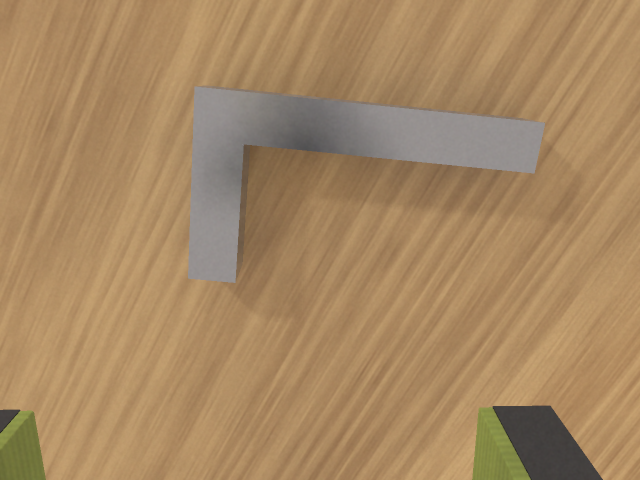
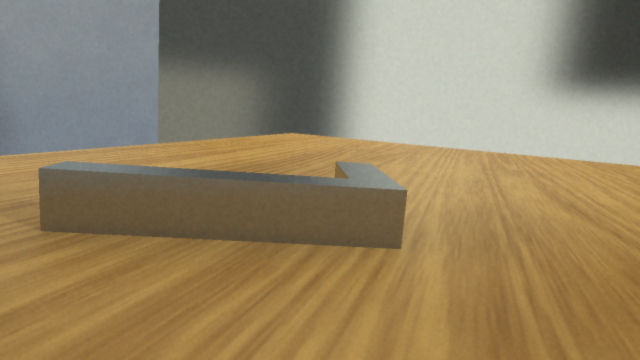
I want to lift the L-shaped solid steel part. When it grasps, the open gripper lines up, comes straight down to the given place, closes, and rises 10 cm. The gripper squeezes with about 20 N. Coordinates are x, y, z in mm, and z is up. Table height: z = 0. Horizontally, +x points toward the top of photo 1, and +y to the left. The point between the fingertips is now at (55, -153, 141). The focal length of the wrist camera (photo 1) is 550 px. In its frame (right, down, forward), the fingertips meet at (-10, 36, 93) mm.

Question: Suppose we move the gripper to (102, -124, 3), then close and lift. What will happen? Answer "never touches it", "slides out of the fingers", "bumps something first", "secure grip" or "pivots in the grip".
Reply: bumps something first

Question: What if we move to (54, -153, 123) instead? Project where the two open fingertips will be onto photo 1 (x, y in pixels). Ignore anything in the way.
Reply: (87, 397) and (450, 394)

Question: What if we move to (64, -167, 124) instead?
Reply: (152, 355) and (526, 352)
